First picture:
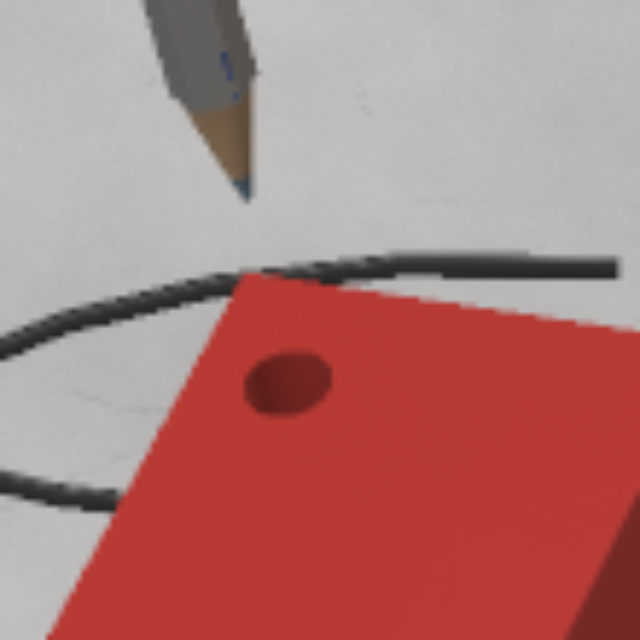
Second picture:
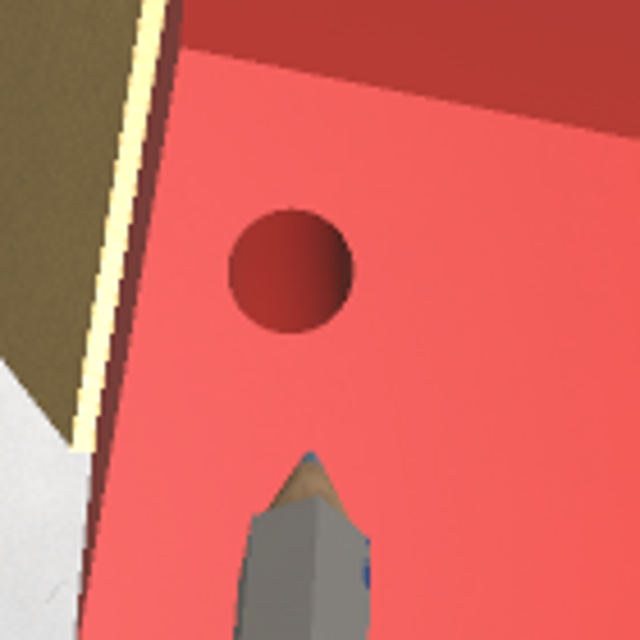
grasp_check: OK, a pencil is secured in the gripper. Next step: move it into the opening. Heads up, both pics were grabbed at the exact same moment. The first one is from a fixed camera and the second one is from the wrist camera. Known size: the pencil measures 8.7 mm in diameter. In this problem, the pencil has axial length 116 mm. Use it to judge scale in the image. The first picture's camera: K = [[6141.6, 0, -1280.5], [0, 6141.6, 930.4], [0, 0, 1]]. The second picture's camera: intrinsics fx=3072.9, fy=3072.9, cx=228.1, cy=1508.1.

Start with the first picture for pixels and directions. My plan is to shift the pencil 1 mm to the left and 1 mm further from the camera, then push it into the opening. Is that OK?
No. Swing the pencil's rear end 3° nearer to the camera, pivoting on its leading end. Then make that move, and push it straight in.
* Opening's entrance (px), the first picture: (287,383)
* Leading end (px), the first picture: (247,199)
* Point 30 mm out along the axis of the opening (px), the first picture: (232,182)
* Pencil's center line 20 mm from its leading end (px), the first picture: (204,50)
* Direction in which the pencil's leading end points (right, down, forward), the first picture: [0.38, 0.65, 0.66]
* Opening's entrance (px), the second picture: (290,272)
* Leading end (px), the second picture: (310,457)
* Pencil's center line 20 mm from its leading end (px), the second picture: (302,592)
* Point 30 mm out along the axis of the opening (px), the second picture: (291,464)
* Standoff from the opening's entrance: 28 mm
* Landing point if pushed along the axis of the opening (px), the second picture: (307,279)
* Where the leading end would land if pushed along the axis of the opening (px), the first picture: (298,387)
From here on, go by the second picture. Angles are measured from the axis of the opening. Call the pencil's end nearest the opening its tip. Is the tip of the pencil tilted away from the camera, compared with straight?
Yes
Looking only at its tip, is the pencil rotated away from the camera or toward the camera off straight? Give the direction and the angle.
Away from the camera, 3°
